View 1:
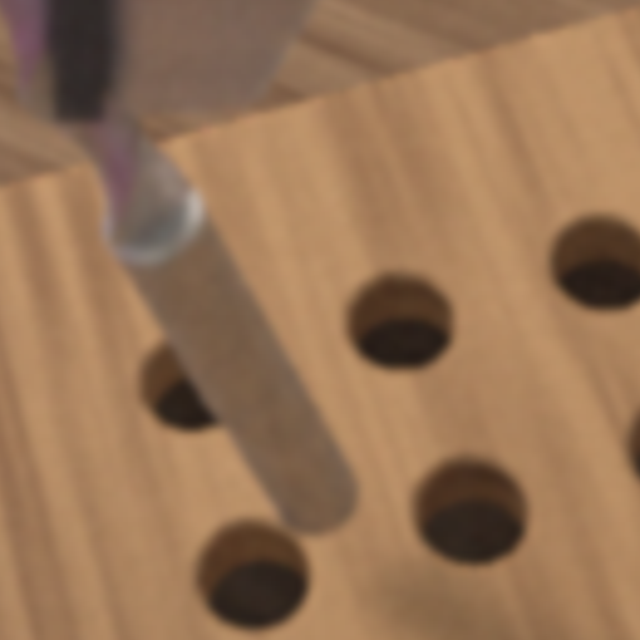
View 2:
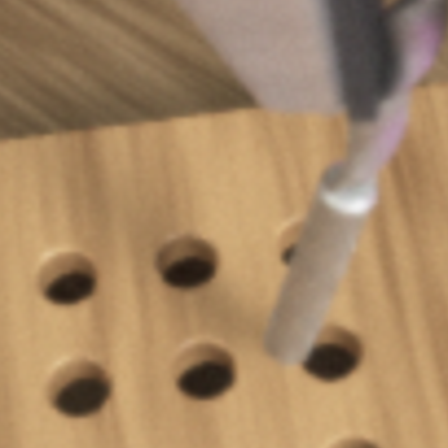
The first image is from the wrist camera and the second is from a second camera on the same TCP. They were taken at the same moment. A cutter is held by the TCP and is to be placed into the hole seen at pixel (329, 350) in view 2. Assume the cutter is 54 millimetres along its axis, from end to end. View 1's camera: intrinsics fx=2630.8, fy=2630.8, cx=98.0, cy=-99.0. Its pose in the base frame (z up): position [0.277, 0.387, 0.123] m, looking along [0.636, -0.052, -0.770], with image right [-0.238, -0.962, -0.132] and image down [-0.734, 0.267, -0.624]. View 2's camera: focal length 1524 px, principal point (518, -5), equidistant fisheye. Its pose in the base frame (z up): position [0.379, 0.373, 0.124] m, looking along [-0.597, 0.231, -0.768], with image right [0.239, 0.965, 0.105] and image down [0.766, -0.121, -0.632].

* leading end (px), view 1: (319, 499)
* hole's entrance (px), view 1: (254, 574)
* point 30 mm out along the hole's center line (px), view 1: (181, 212)
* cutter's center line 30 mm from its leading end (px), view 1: (102, 134)
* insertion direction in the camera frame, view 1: [0.13, 0.62, 0.77]
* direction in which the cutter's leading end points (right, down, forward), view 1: [0.32, 0.59, 0.74]
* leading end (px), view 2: (286, 345)
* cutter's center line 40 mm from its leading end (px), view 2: (406, 40)
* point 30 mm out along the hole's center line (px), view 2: (329, 144)
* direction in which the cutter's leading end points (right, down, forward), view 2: [-0.29, 0.61, 0.74]
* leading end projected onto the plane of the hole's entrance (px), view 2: (287, 365)
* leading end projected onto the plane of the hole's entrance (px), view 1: (325, 537)
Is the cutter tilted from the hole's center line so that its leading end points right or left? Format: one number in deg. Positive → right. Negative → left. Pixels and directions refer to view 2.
-11
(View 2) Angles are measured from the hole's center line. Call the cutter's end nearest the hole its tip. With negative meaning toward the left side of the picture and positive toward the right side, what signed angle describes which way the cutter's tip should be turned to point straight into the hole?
+11°
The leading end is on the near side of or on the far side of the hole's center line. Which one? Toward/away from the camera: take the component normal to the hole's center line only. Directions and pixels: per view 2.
near side
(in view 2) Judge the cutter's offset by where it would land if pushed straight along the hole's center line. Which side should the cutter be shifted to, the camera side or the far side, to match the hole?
The far side, 1.3 mm.
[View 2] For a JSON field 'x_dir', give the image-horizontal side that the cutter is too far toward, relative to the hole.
left
